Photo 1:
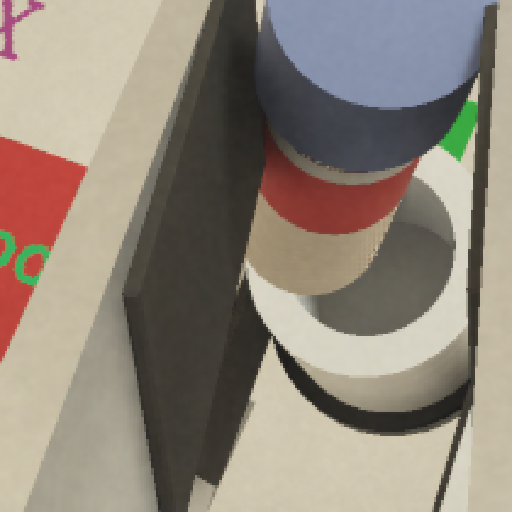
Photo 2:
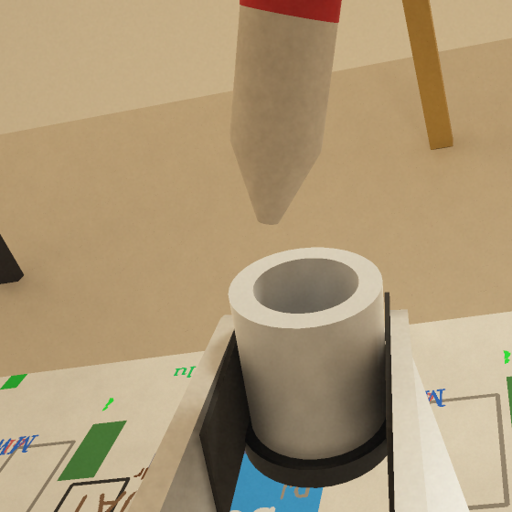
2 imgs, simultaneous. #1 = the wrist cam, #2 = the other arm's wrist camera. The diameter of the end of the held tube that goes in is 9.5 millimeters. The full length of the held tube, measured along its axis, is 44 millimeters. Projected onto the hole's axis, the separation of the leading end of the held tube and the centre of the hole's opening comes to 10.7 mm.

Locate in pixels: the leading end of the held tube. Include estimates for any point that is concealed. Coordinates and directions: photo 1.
(298, 261)

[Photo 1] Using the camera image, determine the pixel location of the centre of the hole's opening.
(370, 249)

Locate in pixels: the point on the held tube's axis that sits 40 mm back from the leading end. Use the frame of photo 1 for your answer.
(375, 31)

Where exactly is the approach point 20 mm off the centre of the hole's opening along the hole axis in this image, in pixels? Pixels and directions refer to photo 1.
(339, 184)

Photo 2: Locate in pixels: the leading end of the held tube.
(268, 221)

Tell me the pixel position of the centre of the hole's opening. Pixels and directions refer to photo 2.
(306, 283)

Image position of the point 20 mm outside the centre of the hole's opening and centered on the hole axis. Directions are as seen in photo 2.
(289, 126)

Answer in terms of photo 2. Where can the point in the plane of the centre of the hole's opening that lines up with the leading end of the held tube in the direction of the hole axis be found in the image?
(279, 302)

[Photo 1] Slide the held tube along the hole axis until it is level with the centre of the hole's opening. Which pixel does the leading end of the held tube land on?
(318, 290)

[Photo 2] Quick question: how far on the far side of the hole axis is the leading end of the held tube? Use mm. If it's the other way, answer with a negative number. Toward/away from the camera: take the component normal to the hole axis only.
-3

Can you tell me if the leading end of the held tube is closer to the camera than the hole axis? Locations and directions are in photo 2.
Yes

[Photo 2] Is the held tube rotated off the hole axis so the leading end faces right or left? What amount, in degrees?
Left, 13°

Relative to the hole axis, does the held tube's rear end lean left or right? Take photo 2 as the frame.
Right

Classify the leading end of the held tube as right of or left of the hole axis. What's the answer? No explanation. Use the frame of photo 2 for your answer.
Left

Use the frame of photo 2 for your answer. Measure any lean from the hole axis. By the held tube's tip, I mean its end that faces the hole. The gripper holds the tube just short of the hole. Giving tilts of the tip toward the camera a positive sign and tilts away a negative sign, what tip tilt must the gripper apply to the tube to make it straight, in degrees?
-6°

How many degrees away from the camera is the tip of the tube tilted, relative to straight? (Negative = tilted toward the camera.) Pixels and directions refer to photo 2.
-6°
